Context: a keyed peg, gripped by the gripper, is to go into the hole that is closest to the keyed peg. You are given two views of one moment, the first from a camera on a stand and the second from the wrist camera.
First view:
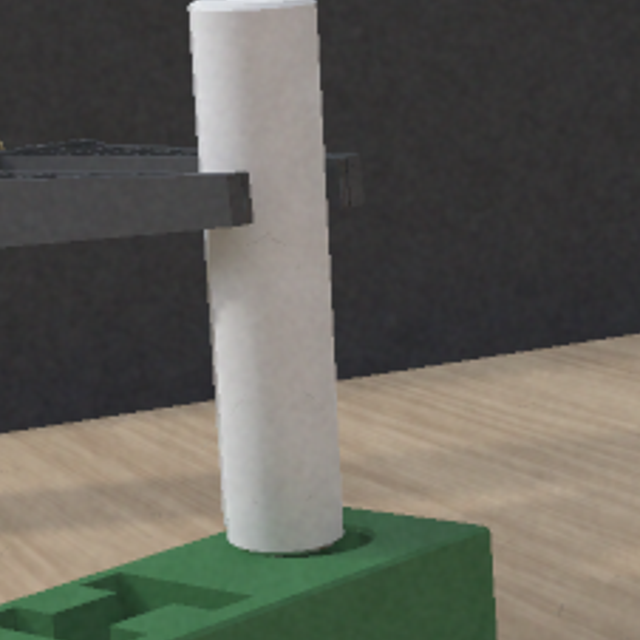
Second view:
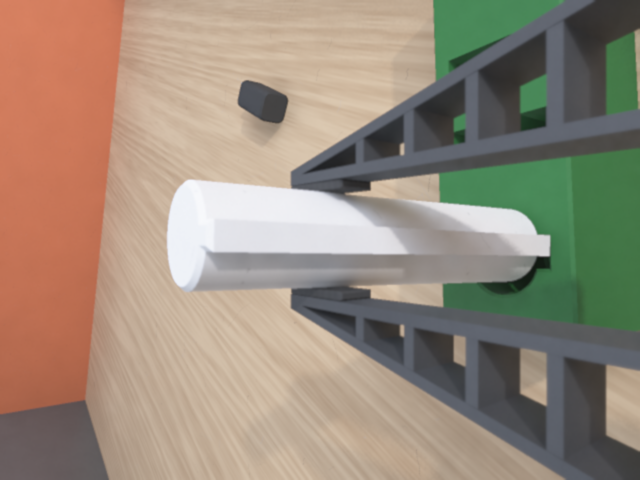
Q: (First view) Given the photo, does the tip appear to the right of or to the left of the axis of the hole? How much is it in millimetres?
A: 5.4 mm left
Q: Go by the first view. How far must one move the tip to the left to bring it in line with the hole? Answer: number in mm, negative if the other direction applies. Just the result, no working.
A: -5.4
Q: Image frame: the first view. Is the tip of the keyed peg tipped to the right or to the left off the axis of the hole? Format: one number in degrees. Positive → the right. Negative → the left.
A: -2
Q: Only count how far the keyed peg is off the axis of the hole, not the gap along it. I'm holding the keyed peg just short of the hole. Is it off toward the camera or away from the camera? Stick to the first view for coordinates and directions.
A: It's off toward the camera.
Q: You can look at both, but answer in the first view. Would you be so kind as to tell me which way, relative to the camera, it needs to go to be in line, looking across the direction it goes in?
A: Away from the camera
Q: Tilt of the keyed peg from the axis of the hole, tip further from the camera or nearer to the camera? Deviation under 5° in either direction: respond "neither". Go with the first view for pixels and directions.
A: neither
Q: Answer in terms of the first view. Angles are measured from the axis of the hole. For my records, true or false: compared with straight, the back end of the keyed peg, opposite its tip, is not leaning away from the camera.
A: True
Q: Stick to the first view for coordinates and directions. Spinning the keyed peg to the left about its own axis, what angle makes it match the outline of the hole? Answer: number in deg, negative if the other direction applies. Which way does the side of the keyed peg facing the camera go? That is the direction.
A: -3
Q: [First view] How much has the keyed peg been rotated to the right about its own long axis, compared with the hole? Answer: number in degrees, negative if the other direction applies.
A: -3
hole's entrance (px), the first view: (311, 540)
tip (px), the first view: (286, 539)
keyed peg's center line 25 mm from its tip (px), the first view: (279, 428)
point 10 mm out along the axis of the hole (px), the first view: (307, 495)
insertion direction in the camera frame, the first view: [0.08, 0.97, 0.24]
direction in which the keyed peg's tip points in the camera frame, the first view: [0.06, 0.95, 0.29]
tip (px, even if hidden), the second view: (507, 245)
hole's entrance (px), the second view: (501, 258)
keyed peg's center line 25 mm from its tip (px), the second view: (458, 243)
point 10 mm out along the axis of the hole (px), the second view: (484, 258)
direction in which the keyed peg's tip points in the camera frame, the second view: [0.84, 0.02, 0.54]
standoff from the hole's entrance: 0.8 mm
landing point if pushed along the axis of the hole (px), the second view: (508, 245)
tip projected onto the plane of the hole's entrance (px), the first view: (286, 543)
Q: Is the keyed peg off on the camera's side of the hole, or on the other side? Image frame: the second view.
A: the camera's side
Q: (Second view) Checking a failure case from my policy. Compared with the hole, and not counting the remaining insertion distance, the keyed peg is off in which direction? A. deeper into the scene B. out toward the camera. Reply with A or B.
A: B
